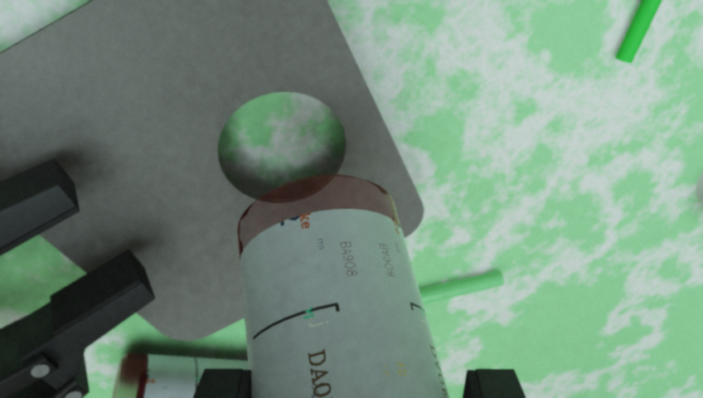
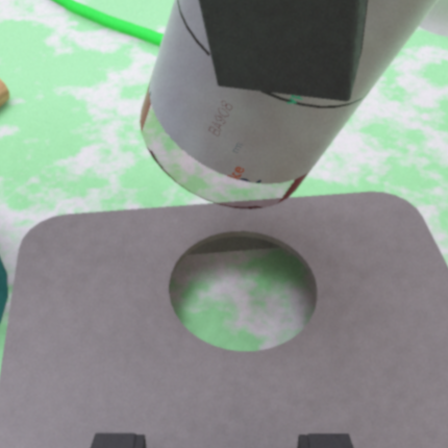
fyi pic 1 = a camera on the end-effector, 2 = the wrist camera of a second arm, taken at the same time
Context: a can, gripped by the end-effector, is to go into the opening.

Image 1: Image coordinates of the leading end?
[316, 216]

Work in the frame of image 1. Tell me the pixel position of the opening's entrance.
[283, 151]

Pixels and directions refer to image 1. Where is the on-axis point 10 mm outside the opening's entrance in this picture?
[287, 167]

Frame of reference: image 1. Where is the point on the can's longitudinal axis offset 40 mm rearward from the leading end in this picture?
[346, 379]

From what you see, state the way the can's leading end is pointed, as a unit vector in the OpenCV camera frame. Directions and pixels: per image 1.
[-0.19, -0.82, 0.53]

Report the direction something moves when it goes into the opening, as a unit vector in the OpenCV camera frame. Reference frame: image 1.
[-0.22, -0.58, 0.78]

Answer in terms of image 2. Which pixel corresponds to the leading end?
[223, 143]

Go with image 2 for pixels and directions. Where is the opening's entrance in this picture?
[243, 285]

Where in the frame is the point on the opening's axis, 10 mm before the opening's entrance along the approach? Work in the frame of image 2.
[244, 263]

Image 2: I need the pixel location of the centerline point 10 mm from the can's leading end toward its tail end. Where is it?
[239, 111]

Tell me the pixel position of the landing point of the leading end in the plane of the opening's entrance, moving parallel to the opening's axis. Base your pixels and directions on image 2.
[219, 269]

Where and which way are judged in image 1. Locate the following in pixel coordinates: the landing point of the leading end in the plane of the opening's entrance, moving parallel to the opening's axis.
[292, 128]

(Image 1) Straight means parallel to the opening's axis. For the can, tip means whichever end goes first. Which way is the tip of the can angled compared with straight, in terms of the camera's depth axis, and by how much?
Toward the camera, 19°

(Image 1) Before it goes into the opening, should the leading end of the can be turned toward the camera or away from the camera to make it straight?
away

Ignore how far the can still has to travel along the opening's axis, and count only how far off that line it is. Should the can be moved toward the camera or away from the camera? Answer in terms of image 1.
away from the camera

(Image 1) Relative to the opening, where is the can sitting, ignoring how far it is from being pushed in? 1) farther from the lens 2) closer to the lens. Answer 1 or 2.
2

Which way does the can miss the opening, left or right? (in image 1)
right

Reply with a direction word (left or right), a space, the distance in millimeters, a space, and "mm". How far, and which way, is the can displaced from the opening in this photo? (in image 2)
left 7 mm

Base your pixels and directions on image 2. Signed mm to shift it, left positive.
-7 mm
